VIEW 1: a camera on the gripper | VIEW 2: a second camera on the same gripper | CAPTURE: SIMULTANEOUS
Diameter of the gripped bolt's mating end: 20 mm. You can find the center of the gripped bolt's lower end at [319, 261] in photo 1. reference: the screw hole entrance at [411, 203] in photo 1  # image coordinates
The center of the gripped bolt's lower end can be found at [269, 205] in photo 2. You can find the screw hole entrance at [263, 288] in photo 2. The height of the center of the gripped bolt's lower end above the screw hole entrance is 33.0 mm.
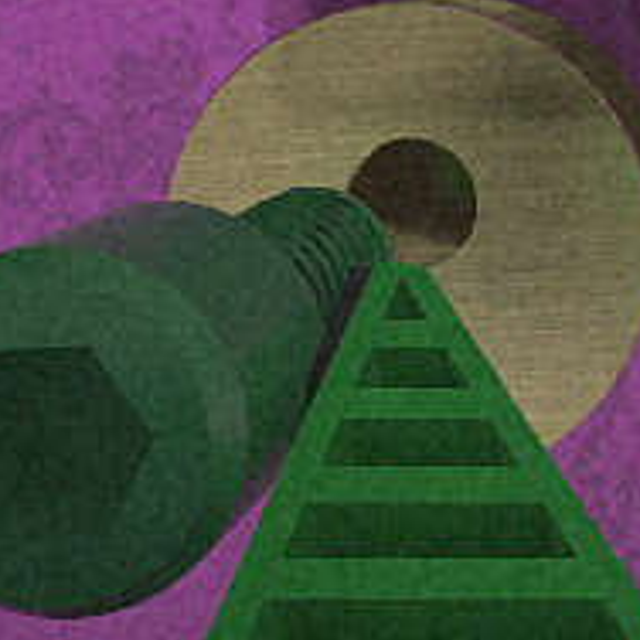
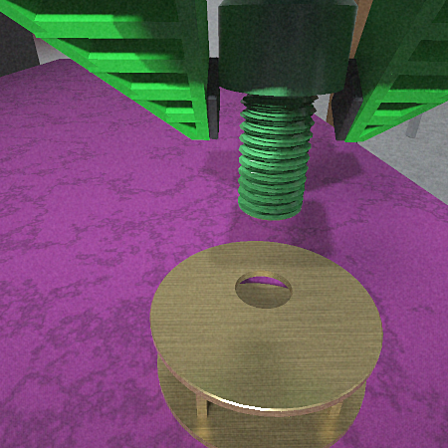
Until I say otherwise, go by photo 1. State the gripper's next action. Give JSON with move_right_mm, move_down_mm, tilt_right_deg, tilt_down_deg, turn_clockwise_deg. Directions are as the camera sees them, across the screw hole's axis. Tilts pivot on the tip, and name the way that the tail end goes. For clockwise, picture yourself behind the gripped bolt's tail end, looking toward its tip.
{"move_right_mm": 0.1, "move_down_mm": 0.1, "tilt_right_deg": 0, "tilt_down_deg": 0, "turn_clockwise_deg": 0}
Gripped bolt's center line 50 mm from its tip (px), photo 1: [64, 429]
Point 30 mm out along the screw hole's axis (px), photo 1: [330, 255]
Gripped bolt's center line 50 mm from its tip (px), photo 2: [286, 11]
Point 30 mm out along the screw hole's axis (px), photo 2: [269, 214]
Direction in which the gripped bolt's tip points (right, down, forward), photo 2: [0.00, 0.85, 0.53]
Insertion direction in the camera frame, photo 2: [0.00, 0.85, 0.52]
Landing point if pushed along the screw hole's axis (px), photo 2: [263, 288]
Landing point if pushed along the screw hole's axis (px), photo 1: [410, 203]

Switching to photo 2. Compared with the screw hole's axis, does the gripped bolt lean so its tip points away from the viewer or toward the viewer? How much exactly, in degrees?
0°
